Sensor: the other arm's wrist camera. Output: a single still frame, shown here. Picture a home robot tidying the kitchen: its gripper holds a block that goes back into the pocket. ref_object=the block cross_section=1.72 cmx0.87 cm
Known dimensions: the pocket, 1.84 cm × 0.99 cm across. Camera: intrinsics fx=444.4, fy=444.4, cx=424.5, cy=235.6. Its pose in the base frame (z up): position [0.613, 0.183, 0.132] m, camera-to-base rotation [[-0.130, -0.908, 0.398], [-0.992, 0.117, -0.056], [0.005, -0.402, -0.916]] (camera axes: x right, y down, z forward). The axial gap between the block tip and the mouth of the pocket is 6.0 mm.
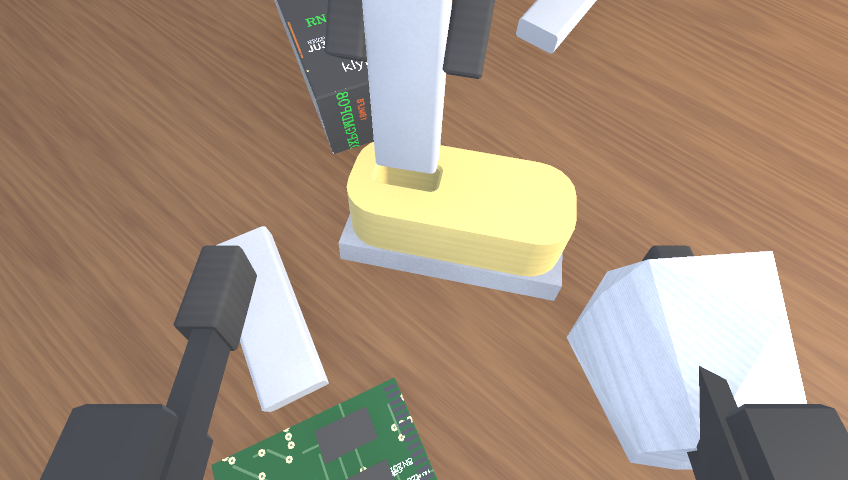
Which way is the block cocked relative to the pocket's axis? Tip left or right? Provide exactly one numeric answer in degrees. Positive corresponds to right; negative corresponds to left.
1
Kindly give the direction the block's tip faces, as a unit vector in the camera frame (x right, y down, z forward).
[-0.03, 0.57, 0.82]
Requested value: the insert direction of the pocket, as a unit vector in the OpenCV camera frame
[-0.05, 0.59, 0.80]
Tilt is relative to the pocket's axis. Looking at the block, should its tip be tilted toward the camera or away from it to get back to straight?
toward
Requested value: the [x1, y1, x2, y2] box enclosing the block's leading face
[374, 143, 440, 174]
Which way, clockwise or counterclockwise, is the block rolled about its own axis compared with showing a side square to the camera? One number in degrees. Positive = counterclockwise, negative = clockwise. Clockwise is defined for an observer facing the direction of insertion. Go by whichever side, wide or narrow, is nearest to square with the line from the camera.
-12
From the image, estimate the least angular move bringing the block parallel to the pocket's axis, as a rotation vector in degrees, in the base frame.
[1, 2, 0]
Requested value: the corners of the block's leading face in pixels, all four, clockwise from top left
(381, 143), (440, 152), (435, 174), (374, 164)
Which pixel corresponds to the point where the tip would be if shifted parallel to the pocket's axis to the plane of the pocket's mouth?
(407, 173)
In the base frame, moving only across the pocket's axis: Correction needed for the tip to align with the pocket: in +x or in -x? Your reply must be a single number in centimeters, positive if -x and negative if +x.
-0.01
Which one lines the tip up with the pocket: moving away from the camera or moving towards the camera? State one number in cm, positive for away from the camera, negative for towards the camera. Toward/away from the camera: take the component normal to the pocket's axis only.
0.02
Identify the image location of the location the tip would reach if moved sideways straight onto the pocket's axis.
(408, 158)
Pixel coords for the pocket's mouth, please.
(407, 173)
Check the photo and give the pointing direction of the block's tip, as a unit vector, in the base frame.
[-0.18, 0.05, -0.98]
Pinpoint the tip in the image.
(407, 158)
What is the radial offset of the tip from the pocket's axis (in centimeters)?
0.02
